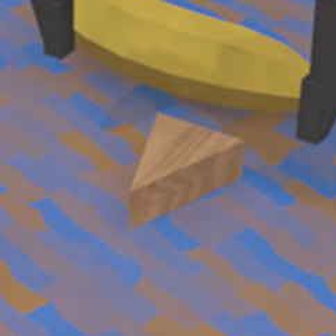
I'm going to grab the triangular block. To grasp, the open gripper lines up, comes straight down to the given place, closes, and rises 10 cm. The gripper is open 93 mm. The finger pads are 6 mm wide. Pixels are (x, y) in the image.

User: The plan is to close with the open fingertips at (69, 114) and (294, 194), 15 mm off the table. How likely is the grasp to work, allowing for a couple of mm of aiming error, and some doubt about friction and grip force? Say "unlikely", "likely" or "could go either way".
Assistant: could go either way
